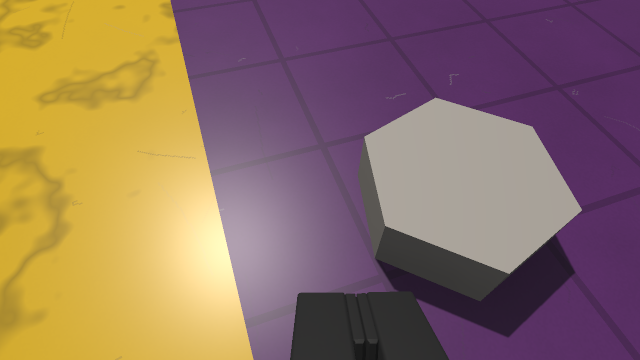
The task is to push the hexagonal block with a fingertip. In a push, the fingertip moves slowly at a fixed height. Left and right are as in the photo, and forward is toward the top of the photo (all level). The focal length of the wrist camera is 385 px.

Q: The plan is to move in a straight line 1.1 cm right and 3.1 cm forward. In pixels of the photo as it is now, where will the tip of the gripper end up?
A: [389, 212]

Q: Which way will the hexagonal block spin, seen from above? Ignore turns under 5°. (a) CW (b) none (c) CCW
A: a

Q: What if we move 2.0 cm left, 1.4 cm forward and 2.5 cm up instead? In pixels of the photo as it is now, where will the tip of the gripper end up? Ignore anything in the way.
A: [254, 215]
